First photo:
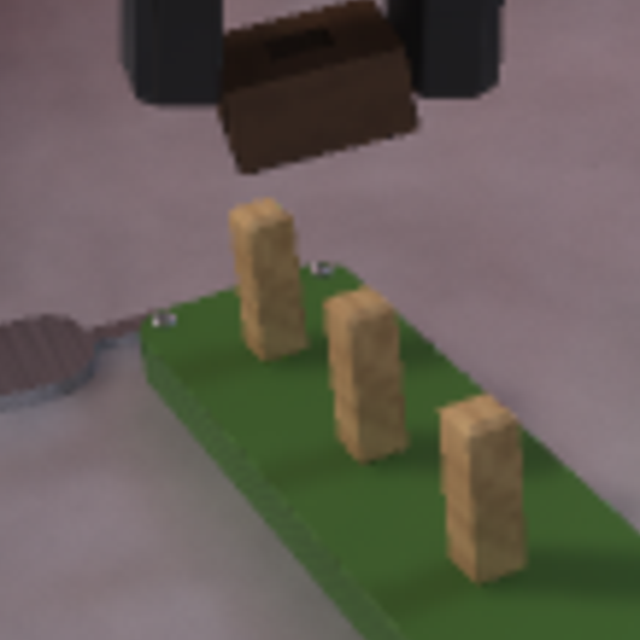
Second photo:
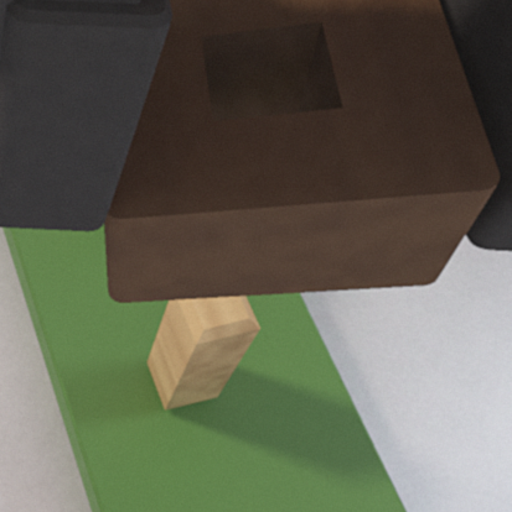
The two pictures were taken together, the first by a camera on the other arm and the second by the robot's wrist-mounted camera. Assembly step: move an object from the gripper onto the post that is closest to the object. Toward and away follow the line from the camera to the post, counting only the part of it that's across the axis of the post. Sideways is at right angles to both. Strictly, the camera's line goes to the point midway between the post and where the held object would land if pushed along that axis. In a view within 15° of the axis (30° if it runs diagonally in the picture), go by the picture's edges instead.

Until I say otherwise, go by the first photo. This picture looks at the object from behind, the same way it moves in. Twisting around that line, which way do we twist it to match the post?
Counterclockwise.

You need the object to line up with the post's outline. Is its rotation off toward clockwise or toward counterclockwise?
It's off toward clockwise.

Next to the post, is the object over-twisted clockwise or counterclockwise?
clockwise

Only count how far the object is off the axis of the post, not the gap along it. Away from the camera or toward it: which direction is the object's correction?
Away from the camera.

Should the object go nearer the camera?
No

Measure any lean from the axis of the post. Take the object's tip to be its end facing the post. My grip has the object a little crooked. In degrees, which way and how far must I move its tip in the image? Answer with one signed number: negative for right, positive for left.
6.5°

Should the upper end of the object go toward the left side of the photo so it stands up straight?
No

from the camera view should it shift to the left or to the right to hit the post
to the right

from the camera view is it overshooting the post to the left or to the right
to the left

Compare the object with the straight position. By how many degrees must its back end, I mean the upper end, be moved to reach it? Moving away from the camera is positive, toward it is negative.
-2.9°
